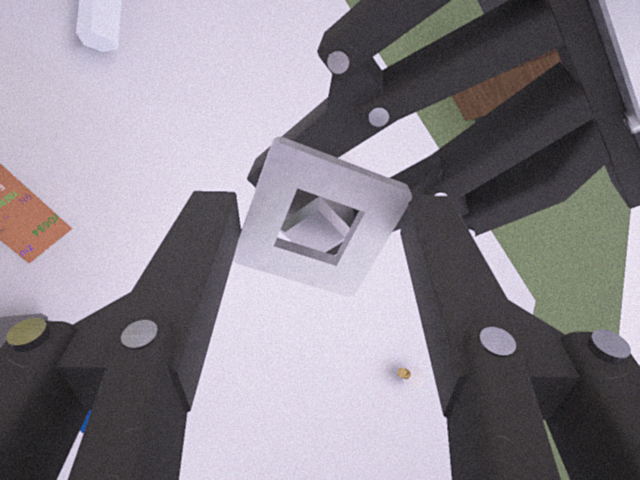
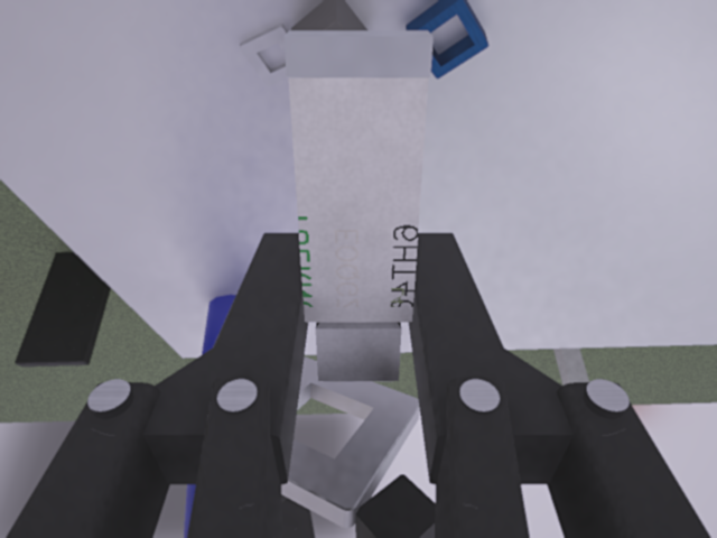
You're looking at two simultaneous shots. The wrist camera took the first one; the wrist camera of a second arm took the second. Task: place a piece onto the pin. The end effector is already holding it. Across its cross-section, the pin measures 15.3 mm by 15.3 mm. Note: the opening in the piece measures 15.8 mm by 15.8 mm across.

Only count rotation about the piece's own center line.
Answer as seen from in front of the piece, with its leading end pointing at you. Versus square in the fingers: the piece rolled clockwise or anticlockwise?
anticlockwise
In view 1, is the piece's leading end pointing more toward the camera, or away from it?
away
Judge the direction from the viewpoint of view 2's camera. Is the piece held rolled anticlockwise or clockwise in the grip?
anticlockwise
